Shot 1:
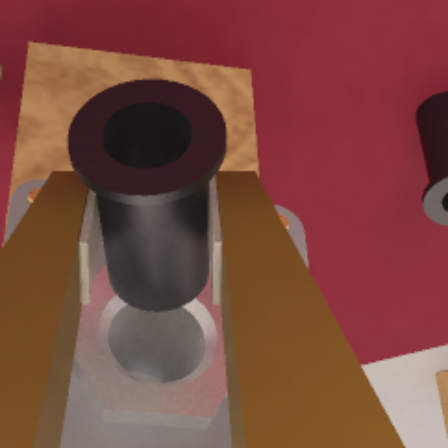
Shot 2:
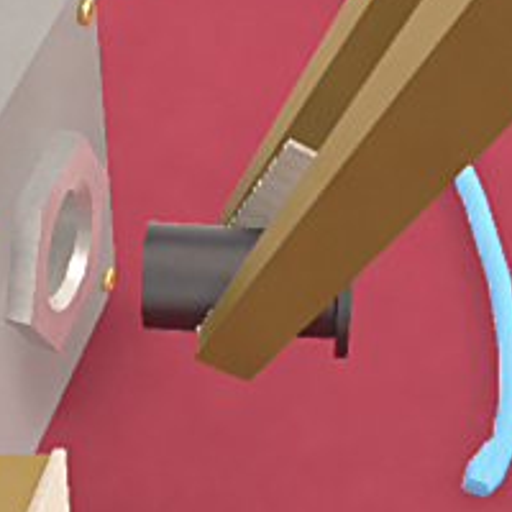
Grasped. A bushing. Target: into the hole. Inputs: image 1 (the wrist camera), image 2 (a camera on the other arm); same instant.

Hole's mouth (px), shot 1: (158, 333)
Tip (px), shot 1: (158, 269)
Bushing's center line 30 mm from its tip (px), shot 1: (147, 143)
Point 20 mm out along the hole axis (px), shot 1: (179, 263)
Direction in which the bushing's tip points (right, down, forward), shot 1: [0.04, 0.64, 0.76]
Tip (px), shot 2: (146, 275)
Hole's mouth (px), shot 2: (70, 245)
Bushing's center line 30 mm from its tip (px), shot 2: (339, 286)
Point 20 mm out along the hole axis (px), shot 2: (195, 272)
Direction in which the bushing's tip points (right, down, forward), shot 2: [-1.00, -0.05, -0.02]
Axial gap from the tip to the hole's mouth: 11.4 mm
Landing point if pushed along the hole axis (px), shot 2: (76, 260)
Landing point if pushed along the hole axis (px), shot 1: (148, 308)
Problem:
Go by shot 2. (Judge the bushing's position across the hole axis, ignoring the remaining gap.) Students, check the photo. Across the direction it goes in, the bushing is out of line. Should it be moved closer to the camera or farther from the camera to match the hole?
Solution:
Closer
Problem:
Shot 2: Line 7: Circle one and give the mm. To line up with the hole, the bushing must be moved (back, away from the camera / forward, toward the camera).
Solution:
Forward, toward the camera, 4.7 mm
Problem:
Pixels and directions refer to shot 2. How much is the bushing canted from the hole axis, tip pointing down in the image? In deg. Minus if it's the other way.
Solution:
9
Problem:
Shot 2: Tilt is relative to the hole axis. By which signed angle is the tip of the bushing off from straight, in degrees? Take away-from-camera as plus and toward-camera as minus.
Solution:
-8°
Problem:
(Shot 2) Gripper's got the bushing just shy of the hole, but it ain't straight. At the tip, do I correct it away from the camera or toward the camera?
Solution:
Away
